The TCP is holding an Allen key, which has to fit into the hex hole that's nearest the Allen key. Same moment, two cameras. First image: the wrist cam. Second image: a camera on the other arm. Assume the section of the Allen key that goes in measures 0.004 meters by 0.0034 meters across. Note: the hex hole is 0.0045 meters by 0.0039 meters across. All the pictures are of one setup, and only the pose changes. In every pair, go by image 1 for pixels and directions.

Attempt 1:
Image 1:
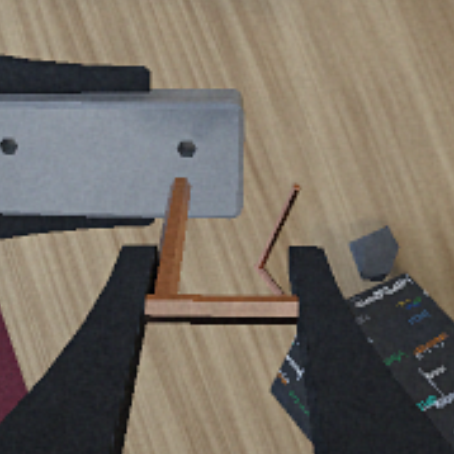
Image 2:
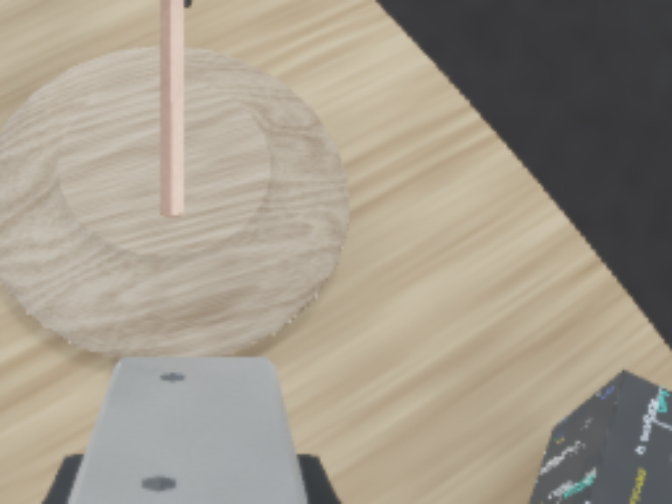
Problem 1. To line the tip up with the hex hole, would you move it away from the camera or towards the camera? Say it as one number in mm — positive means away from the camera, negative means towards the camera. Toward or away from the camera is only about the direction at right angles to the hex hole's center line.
0
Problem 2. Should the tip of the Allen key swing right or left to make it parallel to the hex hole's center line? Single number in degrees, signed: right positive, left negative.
0
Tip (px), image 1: [180, 185]
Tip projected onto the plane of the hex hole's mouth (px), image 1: [186, 148]
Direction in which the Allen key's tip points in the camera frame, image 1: [0.07, -0.21, 0.97]

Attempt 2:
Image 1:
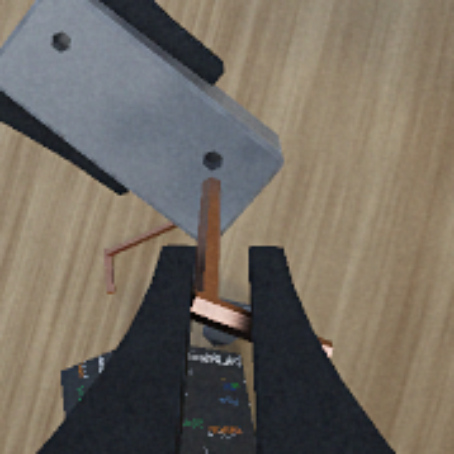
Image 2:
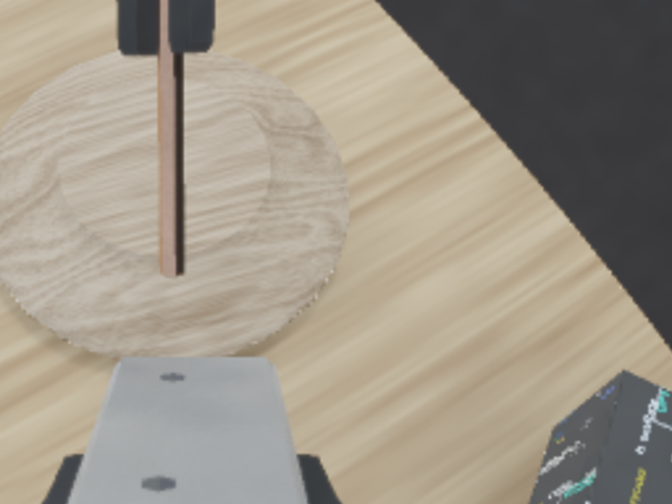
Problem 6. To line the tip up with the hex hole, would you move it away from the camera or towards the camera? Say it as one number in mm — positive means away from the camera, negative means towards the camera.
0
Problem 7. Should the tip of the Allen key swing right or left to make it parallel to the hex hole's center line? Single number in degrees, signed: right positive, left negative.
0
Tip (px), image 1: [211, 186]
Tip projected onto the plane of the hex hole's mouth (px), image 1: [213, 160]
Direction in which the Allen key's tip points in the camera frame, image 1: [0.07, -0.21, 0.97]

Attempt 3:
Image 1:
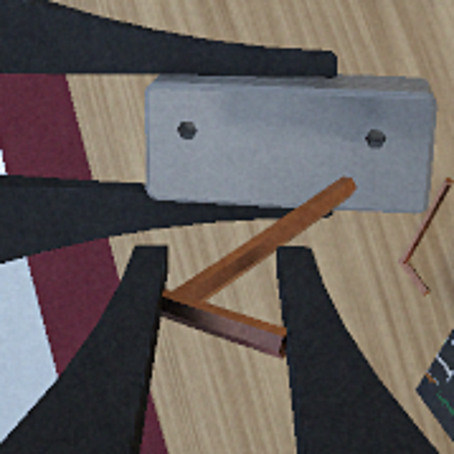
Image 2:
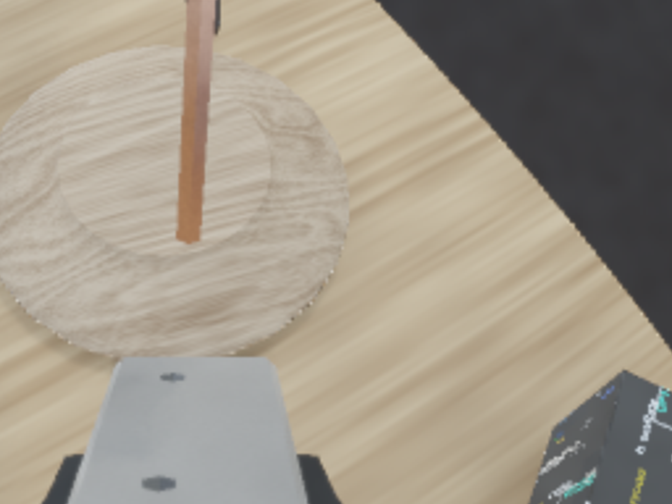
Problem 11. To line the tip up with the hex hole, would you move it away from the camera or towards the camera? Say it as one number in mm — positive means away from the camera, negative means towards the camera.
-2
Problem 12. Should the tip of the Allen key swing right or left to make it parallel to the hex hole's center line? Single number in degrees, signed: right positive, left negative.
-27
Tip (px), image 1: [347, 185]
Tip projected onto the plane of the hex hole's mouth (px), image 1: [348, 149]
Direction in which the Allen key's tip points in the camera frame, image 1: [0.62, -0.24, 0.75]

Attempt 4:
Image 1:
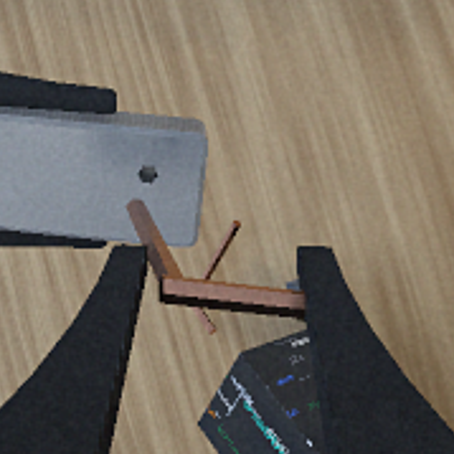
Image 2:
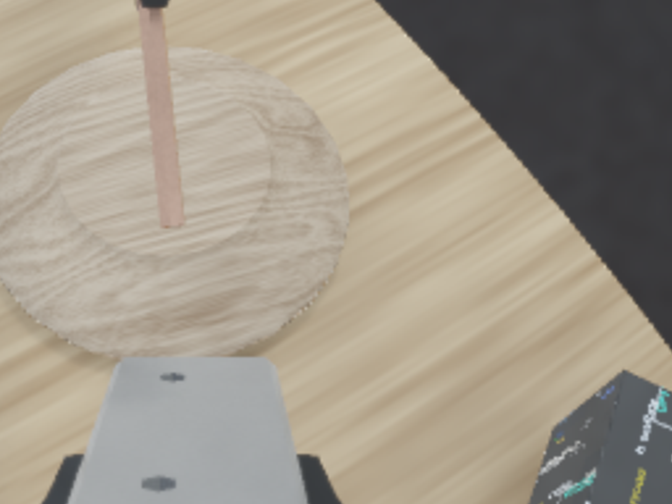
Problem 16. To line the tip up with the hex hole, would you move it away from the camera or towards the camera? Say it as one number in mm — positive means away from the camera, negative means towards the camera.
0
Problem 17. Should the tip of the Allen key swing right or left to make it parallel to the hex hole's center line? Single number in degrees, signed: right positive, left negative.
7
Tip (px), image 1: [135, 207]
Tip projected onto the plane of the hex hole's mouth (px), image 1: [140, 174]
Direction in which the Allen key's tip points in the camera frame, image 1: [-0.13, -0.08, 0.99]

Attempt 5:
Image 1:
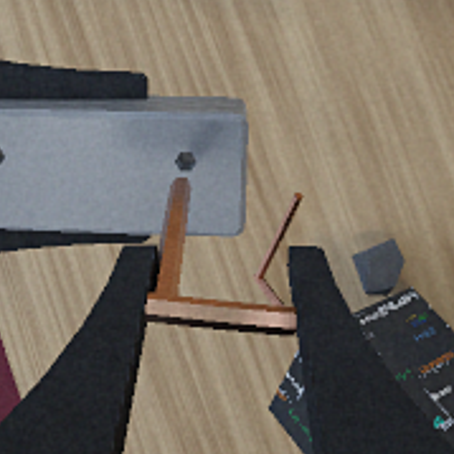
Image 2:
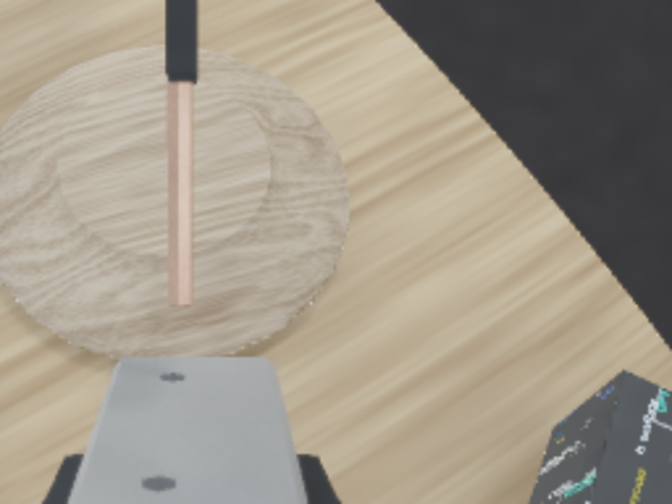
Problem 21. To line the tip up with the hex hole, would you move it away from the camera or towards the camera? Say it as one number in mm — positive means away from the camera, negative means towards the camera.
-1
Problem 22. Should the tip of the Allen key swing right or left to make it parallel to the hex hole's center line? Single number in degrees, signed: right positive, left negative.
0
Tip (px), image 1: [181, 185]
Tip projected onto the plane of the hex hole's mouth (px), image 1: [183, 167]
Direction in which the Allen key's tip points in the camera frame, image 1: [0.07, -0.21, 0.97]

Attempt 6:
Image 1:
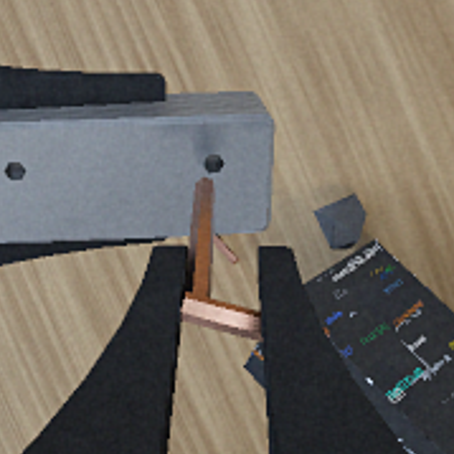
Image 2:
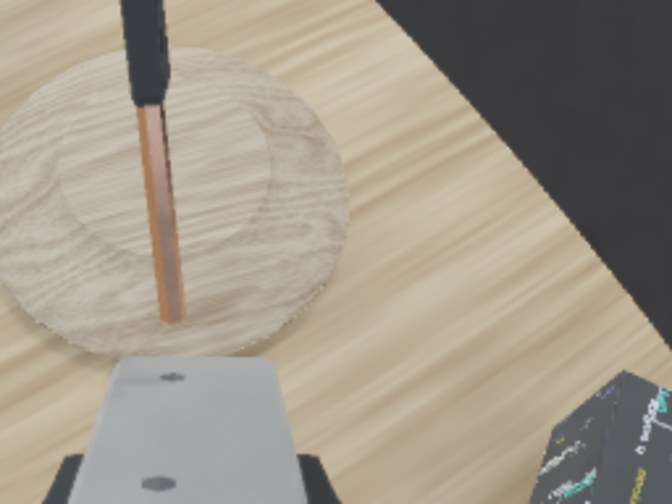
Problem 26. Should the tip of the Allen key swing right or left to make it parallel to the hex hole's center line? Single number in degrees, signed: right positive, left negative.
-7
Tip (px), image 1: [205, 186]
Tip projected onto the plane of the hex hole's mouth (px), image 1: [199, 166]
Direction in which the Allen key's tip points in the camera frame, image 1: [0.07, -0.21, 0.97]
